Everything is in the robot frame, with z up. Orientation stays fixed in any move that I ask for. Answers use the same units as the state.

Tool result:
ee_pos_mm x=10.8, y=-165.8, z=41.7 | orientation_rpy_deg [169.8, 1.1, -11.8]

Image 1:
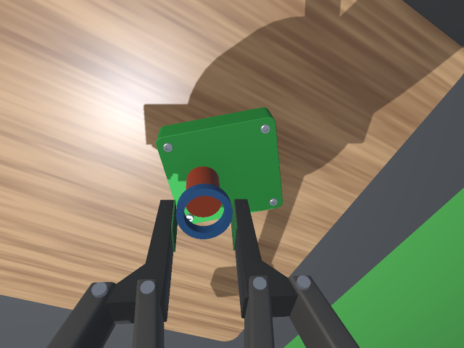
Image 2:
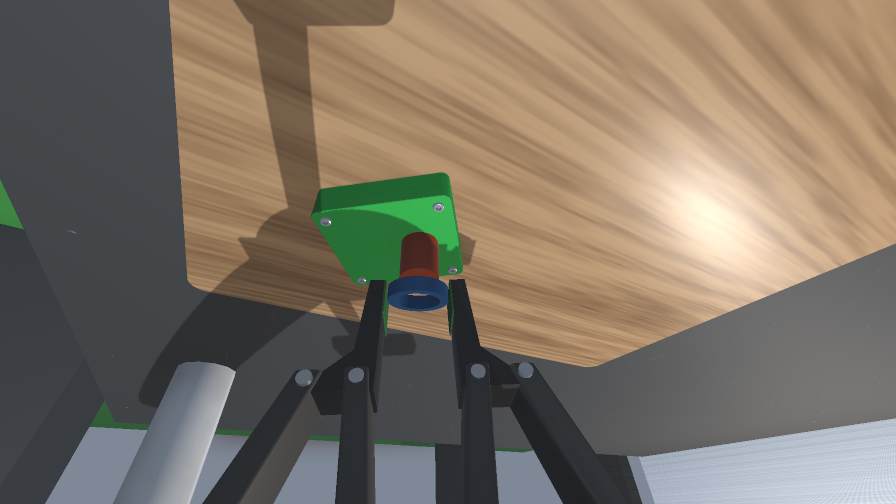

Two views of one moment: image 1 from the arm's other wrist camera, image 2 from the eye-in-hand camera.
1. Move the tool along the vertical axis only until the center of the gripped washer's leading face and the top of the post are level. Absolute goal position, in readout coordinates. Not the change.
x=10.8, y=-165.8, z=37.6
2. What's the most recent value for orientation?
[169.8, 1.1, -11.8]
